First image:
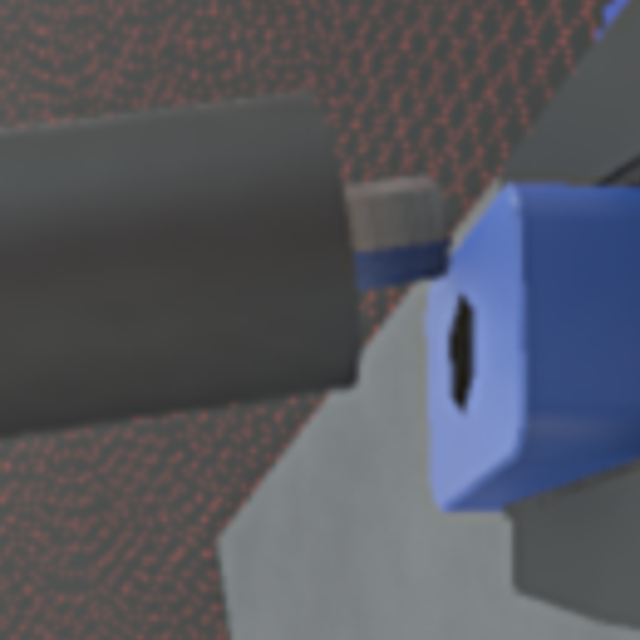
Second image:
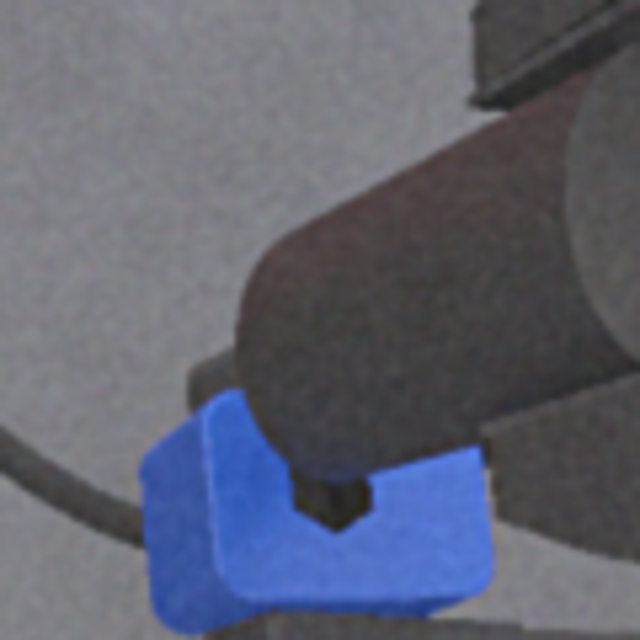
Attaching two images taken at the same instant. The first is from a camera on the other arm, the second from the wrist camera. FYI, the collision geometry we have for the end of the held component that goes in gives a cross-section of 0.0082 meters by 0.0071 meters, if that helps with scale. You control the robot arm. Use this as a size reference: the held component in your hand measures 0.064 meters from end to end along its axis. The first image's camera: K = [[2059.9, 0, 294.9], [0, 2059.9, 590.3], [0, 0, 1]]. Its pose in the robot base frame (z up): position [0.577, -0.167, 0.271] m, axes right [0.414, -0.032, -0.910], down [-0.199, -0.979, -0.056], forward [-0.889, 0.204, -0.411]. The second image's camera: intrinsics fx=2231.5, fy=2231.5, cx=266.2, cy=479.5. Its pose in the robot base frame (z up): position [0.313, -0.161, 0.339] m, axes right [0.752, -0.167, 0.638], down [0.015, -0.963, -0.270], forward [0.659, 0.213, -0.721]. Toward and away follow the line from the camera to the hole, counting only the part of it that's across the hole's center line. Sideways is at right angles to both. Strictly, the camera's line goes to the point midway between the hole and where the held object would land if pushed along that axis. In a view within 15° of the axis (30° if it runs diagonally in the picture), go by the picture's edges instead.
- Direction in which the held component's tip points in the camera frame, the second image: [-0.39, 0.12, 0.91]
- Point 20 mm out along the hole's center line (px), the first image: (193, 349)
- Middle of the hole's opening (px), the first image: (461, 353)
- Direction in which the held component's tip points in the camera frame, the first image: [0.98, -0.16, 0.14]

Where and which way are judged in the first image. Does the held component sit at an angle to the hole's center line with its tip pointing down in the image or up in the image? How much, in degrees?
9° up

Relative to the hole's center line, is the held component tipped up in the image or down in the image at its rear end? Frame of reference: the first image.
Down
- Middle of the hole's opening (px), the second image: (331, 484)
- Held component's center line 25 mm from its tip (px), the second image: (415, 317)
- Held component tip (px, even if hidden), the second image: (291, 367)
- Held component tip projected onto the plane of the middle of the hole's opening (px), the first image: (448, 226)
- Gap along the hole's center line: 0.7 mm
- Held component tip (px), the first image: (439, 226)

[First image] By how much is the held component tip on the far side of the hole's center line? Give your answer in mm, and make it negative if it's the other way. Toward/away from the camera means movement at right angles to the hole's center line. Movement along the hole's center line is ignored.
5.9

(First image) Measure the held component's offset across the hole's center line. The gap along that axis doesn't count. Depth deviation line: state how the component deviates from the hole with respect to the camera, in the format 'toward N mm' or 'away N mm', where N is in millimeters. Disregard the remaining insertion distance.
away 5.9 mm
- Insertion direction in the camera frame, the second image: [-0.41, 0.26, 0.87]
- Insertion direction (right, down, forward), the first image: [0.99, 0.00, 0.15]

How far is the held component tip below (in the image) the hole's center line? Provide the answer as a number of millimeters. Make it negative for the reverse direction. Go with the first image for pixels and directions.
-9.5

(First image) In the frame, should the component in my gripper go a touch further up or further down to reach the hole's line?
down
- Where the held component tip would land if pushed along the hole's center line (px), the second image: (288, 370)
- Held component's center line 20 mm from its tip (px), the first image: (180, 261)
